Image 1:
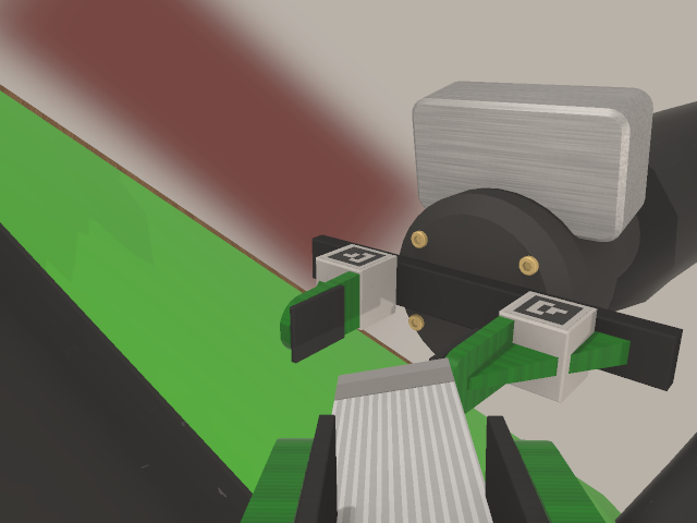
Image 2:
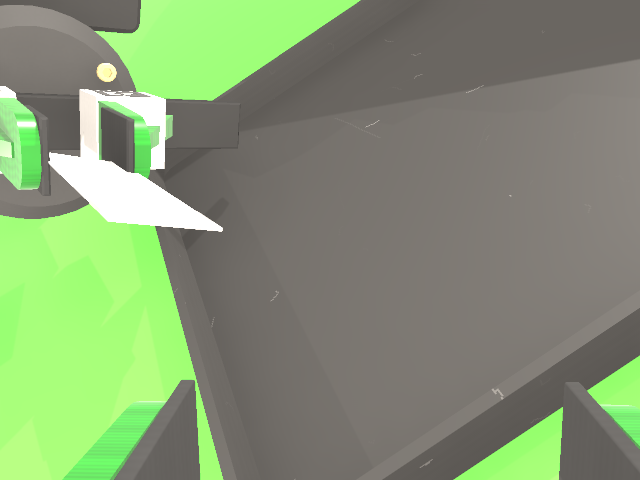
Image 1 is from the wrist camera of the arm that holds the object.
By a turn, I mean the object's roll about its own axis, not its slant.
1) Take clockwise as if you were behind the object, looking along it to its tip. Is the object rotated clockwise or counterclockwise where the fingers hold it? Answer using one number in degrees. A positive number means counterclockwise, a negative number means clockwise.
10
